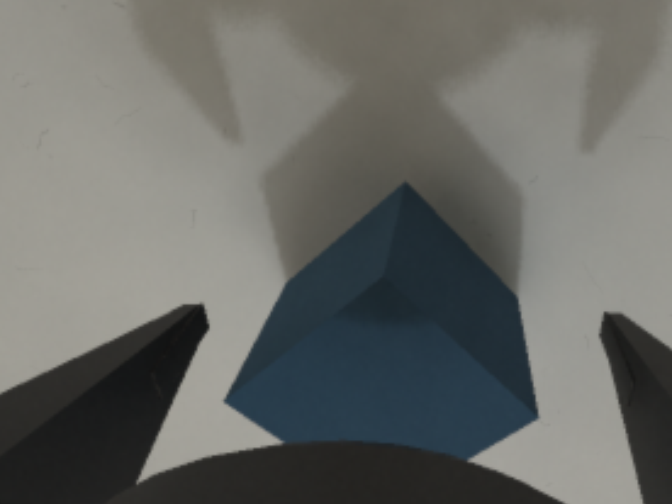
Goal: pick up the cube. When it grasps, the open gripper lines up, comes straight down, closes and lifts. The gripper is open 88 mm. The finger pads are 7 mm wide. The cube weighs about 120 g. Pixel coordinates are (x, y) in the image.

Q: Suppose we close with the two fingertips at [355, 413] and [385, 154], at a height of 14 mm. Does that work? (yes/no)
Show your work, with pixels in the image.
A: Way in: clear.
The fingers overlap it by 37 mm from their tips.
Width at the pads: 68 mm
Once gripped, the pads press on it about 15° from head-on.
Weight: about 120 g
Center of mass: [394, 340], 10 mm horizontally from the middle of where it's gripped
The pads can hold that.
Answer: yes
